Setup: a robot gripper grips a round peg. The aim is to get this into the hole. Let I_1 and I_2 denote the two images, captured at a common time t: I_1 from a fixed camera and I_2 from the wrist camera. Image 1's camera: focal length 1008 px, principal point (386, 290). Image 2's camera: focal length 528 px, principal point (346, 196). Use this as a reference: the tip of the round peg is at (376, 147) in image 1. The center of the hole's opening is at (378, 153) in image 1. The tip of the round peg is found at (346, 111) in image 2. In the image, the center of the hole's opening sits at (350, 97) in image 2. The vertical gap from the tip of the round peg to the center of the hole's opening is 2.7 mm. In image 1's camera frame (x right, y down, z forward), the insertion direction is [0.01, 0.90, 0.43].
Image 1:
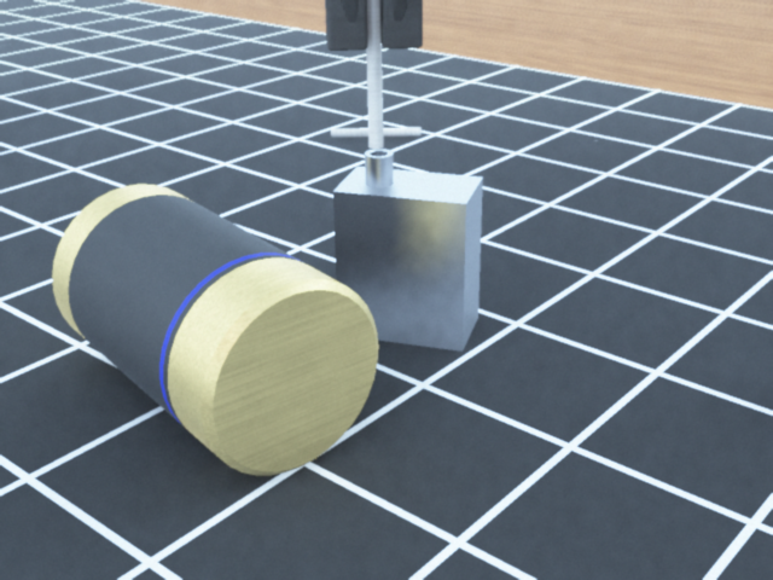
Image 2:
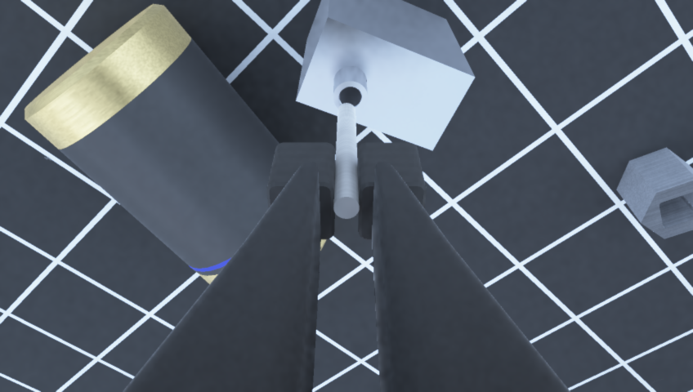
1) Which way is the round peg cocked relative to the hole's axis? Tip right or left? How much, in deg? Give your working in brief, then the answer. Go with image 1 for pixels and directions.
Tip at (376, 147)
30 mm back along its center line: (373, 42)
If it were straight, that would be at (374, 44)
The difference has a component of 1.0 px left
At about 3.54 px/mm, that's 1.0 / 3.54 = 0.3 mm
Its rear end leans asin(0.3 / 30) = 1° that way, so its tip points right
=> right, 1 degree
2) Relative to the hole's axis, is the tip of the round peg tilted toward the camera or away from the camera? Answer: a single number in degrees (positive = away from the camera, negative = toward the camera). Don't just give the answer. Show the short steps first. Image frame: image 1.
If it were straight, the round peg would be seen about 72° from end-on
It's seen about 78° from end-on
Its rear end leans 78 - 72 = 6° away from the camera, so its tip points toward the camera
=> -6
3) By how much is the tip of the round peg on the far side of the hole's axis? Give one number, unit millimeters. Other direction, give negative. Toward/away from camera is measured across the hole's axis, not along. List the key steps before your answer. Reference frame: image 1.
Image 1: tip at (376, 147), hole at (378, 153)
Image 2: tip at (346, 111), hole at (350, 97)
Let g be the gap along the axis, d the offset away from image 1's camera, and s the offset to the right in image 1
s ≈ -0.7 mm
In image 1 it looks 1.8 mm out along the axis: 0.95 g + 0.31 d = 1.8
In image 2 it looks 3.3 mm out along the axis: 0.42 g - 0.9 d + 0.09 s = 3.3
Solving: g = 2.7 mm, d = -2.5 mm
=> -2.5
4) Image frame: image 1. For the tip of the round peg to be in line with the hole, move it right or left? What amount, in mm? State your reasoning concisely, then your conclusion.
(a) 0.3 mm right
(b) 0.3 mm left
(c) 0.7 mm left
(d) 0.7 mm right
Tip at (376, 147), hole at (378, 153)
Gap along the axis ≈ 2.7 mm
Pushed straight in, it lands at (376, 155)
Its miss has a component of 2.4 px left
Scale that way ≈ 3.38 px/mm
Offset = 2.4 / 3.38 = 0.7 mm
=> d
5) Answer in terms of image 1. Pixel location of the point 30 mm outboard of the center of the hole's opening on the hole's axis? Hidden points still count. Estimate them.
(377, 52)
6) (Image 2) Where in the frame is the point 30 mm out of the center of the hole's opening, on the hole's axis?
(351, 163)
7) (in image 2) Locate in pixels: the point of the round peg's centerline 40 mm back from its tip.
(346, 192)
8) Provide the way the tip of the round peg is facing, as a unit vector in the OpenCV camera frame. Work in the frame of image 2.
[0.00, -0.49, 0.87]
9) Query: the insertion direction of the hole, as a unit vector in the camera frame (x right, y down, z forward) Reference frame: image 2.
[0.00, -0.58, 0.81]
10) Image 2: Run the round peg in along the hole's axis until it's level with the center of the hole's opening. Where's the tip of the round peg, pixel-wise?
(346, 106)
